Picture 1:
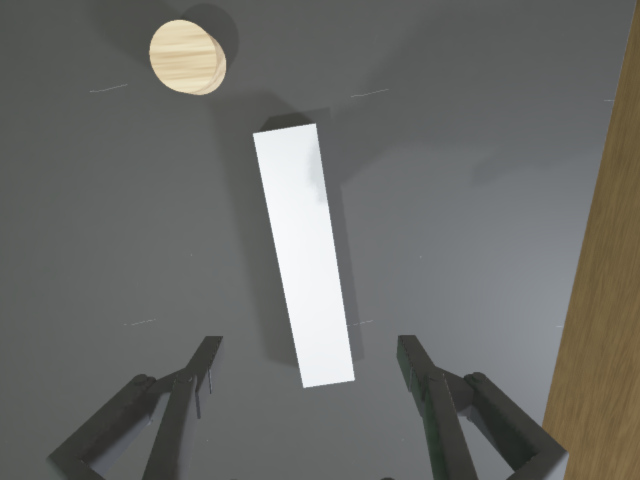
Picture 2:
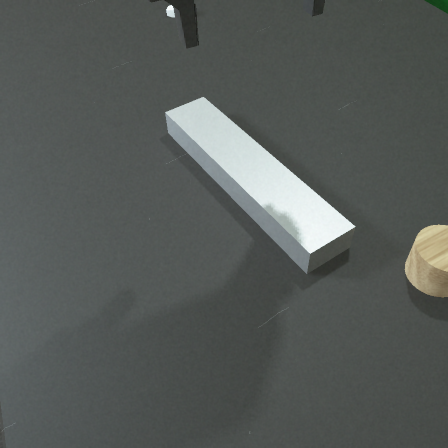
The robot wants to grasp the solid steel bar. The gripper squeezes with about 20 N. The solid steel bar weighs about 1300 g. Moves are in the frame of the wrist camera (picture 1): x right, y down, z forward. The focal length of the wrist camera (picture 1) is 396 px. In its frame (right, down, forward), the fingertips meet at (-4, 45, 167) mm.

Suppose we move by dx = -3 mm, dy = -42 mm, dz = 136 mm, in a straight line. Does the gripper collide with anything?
Yes

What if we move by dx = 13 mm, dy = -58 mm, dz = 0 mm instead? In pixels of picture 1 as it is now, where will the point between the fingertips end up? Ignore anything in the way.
(342, 209)

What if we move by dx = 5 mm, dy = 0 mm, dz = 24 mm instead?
(321, 333)

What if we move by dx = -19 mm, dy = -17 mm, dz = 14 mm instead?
(270, 301)

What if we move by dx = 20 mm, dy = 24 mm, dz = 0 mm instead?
(359, 402)

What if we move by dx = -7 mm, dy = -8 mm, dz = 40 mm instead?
(299, 310)

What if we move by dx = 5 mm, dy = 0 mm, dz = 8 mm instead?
(323, 342)

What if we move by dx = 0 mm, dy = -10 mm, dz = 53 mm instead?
(313, 303)

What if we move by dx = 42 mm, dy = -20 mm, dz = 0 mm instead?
(411, 300)
